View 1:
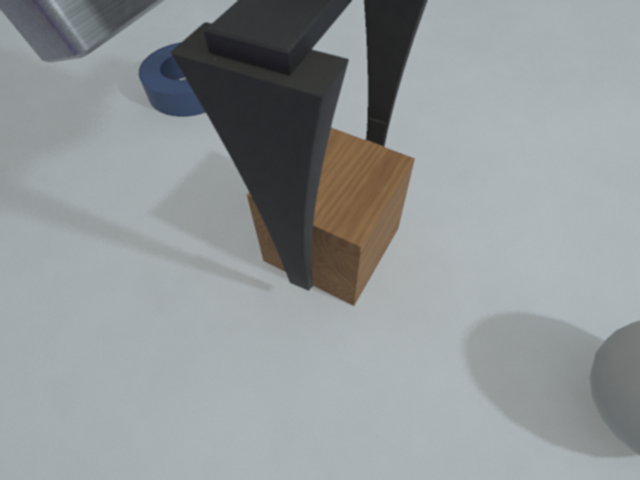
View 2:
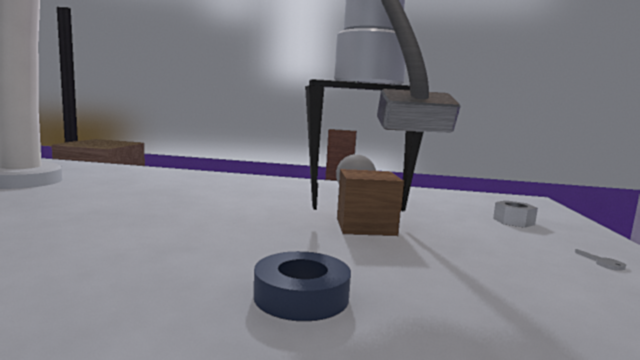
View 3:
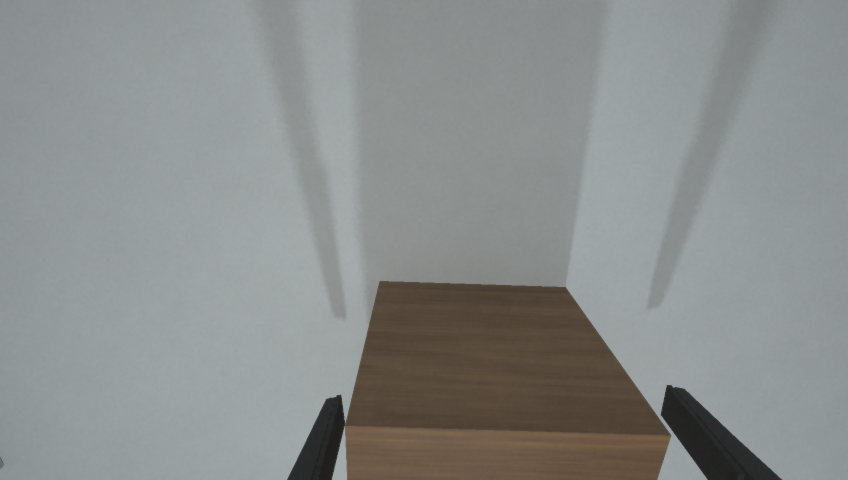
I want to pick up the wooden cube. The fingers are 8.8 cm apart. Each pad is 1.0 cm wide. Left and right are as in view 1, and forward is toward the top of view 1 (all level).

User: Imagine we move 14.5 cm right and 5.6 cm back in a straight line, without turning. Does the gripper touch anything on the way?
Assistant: Yes.
